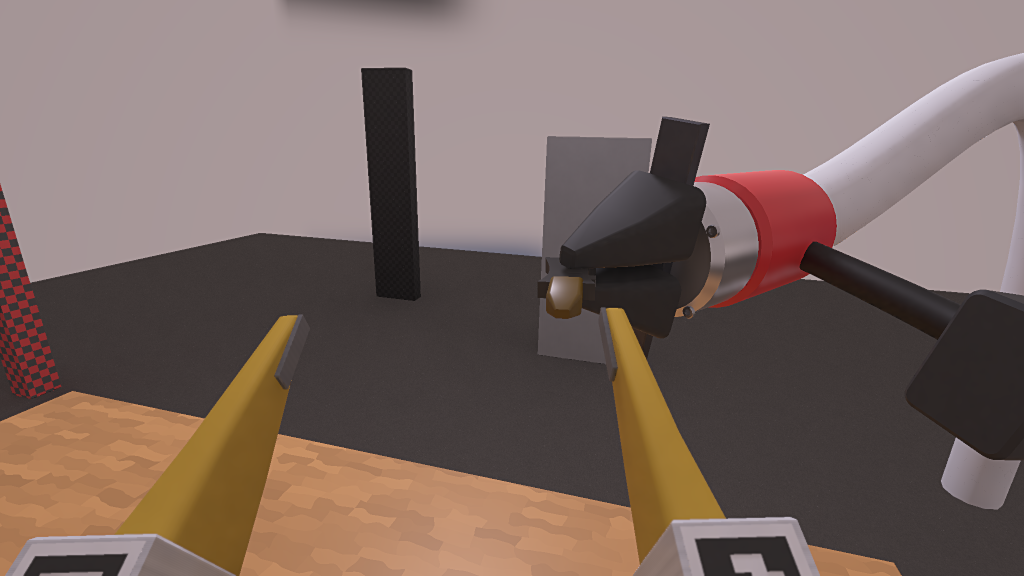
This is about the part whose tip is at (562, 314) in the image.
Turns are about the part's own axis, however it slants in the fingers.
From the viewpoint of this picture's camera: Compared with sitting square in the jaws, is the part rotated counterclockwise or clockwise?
Counterclockwise
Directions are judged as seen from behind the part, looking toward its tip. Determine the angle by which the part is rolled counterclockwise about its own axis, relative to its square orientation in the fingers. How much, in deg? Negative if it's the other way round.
-8
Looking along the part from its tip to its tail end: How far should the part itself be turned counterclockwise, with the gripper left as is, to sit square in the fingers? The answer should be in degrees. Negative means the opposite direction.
-8
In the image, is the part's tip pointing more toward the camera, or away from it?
Toward
